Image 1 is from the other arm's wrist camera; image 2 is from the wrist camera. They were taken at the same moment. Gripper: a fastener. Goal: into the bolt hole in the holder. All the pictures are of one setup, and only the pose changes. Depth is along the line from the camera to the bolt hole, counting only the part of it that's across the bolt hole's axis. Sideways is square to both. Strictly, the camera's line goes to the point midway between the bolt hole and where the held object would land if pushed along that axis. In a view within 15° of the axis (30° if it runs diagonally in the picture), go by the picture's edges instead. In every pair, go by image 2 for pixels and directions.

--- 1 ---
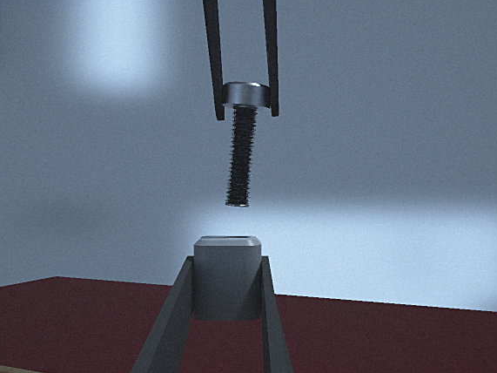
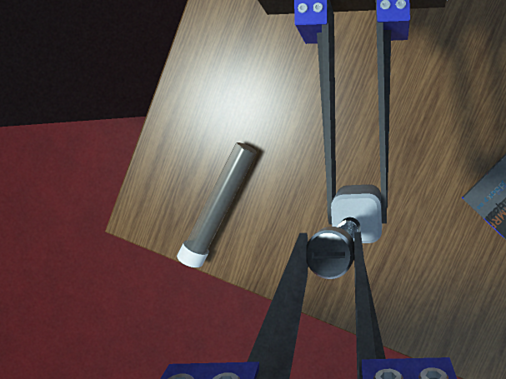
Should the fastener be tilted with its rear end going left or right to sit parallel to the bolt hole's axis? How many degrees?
right, 6 degrees
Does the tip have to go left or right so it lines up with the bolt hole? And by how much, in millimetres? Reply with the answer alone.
right, 0.6 mm
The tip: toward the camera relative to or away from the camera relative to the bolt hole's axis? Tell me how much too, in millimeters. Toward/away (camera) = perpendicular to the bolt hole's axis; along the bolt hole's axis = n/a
toward, 1.7 mm
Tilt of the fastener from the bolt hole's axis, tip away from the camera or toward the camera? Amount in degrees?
away, 2 degrees
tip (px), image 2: [348, 230]

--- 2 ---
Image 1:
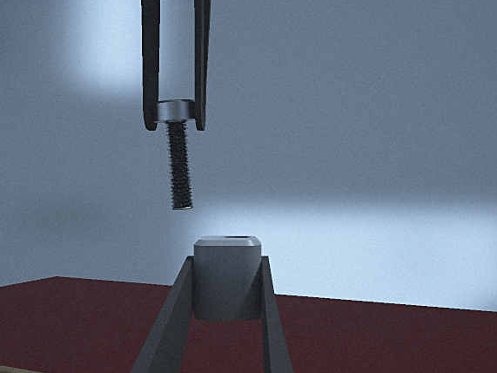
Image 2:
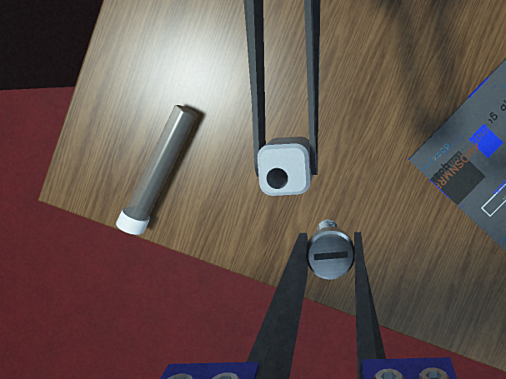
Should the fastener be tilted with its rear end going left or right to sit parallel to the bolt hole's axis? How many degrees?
left, 2 degrees
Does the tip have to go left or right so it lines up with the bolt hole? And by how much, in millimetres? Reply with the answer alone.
left, 31.1 mm
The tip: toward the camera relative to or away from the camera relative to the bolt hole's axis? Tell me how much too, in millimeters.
away, 12.7 mm
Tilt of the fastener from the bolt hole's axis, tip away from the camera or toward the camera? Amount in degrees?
away, 7 degrees
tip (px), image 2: [327, 229]

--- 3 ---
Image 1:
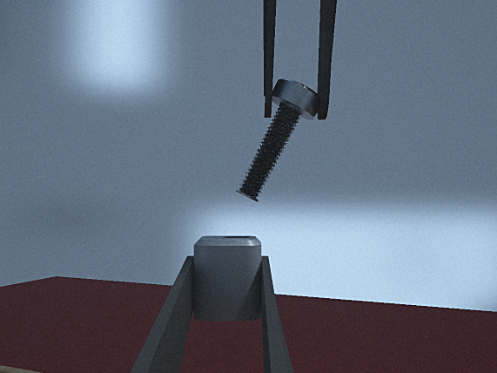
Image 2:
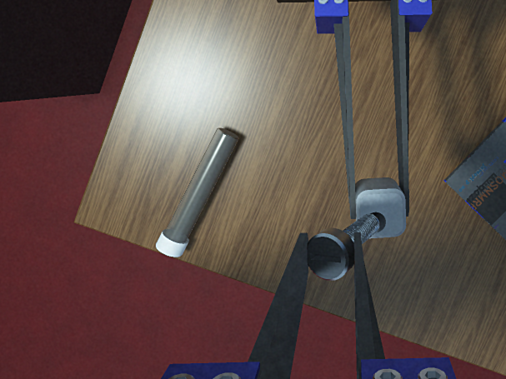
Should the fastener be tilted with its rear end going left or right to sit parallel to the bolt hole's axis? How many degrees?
right, 26 degrees
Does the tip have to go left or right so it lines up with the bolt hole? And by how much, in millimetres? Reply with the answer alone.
right, 2.5 mm
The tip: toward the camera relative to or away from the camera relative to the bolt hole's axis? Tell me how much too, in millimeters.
toward, 5.2 mm
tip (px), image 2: [370, 223]

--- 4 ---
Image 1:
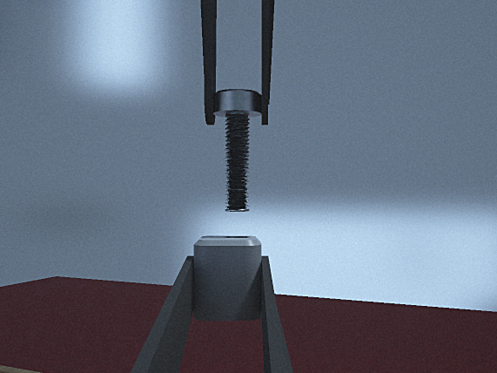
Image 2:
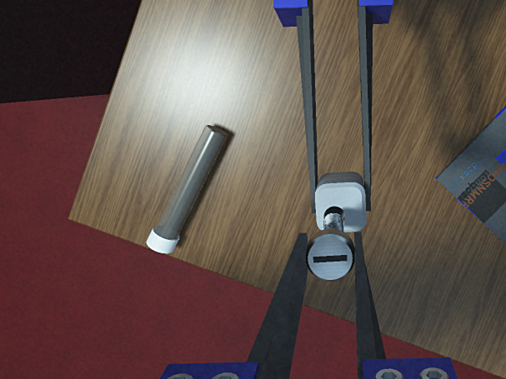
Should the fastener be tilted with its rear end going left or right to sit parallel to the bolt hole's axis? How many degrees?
0 degrees
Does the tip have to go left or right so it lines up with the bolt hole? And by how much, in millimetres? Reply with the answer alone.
0.0 mm
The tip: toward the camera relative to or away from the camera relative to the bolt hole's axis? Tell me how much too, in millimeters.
0.0 mm
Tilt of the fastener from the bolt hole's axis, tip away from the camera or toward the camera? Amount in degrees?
0 degrees
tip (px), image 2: [333, 222]

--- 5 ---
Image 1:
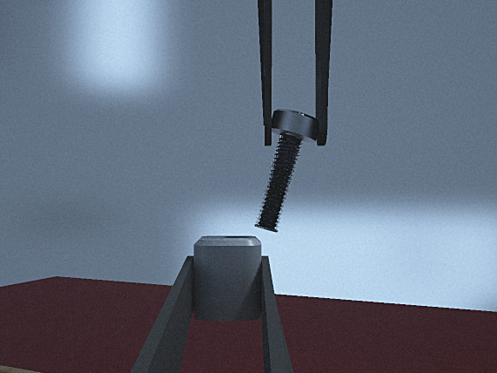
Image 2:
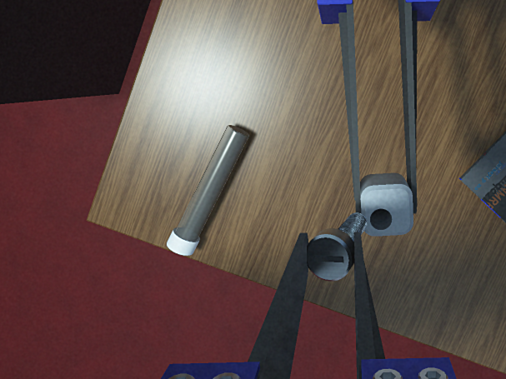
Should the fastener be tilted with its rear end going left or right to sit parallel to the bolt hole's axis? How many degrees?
right, 16 degrees
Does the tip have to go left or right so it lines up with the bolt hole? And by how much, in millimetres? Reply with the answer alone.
right, 11.2 mm
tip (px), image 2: [357, 222]

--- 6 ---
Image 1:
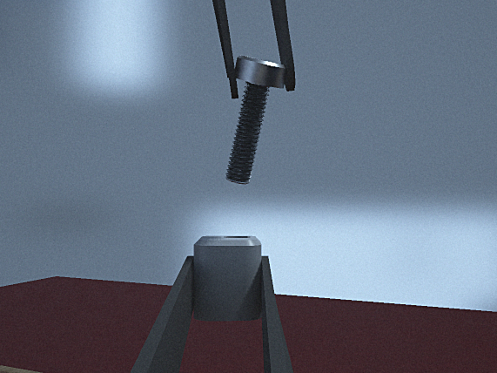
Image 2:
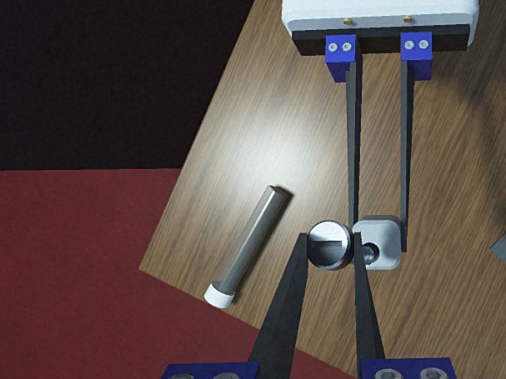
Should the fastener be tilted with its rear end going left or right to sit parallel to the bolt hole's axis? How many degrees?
right, 12 degrees
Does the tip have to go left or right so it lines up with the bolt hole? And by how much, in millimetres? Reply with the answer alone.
right, 0.1 mm
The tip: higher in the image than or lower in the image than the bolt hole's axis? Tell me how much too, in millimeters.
higher, 2.1 mm
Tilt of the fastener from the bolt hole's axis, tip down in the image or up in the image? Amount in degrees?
down, 16 degrees
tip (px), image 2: [364, 256]
